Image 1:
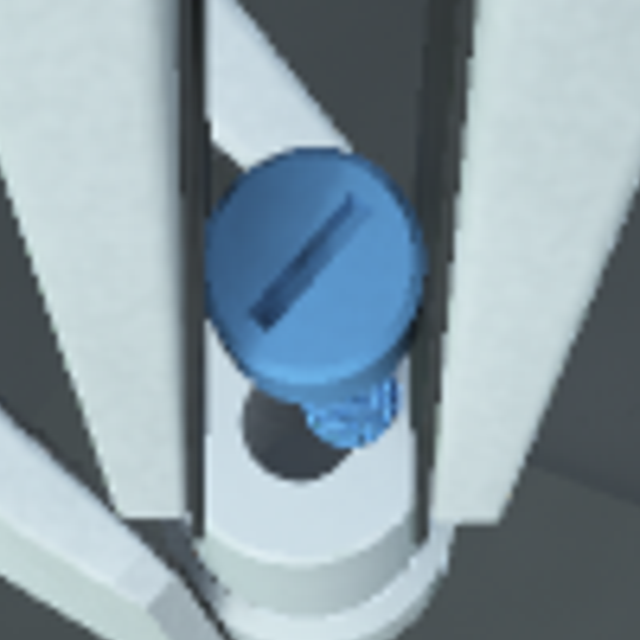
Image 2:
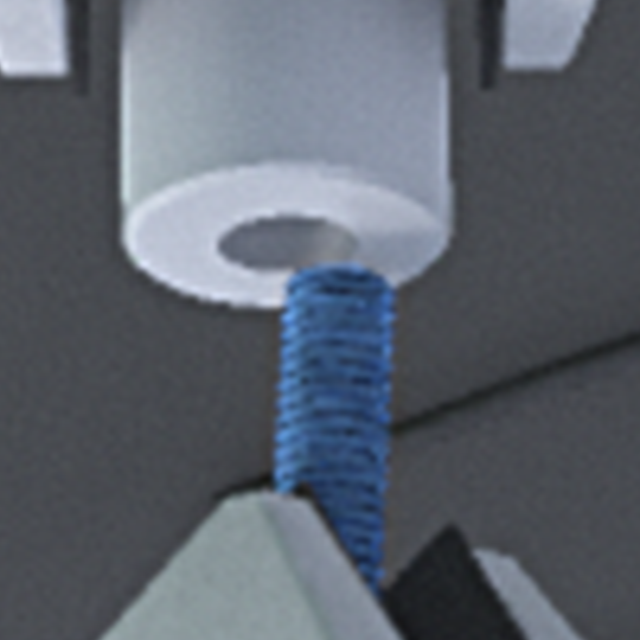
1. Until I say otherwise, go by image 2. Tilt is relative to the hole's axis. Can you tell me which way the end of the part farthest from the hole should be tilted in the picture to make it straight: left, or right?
Right
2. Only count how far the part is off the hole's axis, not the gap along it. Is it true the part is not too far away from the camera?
No
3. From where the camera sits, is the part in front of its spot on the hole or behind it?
behind
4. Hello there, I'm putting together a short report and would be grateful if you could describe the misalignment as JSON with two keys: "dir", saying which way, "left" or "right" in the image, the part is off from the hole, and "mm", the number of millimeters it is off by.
{"dir": "right", "mm": 2.3}
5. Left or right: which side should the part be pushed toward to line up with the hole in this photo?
left
